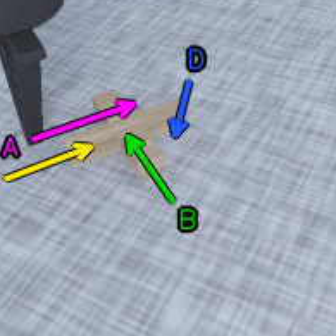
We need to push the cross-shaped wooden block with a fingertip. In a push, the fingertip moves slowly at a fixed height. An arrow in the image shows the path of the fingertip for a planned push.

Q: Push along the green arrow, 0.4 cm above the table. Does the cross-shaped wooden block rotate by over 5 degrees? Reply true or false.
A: false
